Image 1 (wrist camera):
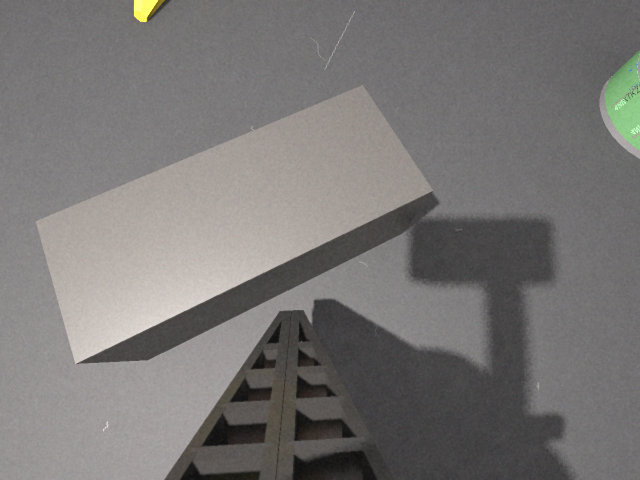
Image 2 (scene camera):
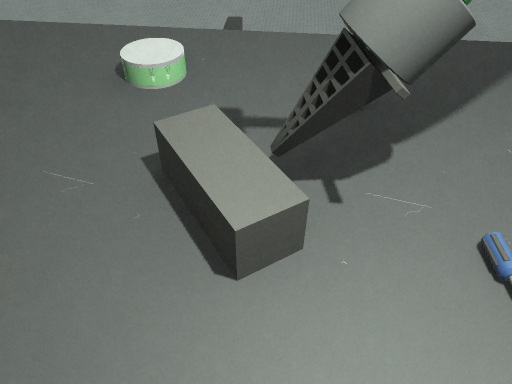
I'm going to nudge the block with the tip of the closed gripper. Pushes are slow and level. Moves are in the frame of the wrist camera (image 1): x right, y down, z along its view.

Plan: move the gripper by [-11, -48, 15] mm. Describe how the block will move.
It slides, and turns counterclockwise by about 15° (seen from above).

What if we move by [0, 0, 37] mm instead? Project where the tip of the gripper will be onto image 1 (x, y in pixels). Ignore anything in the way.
[297, 303]

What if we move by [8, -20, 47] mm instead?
[313, 264]

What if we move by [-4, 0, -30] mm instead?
[274, 338]

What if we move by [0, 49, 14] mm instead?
[294, 415]

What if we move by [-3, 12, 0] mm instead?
[285, 346]
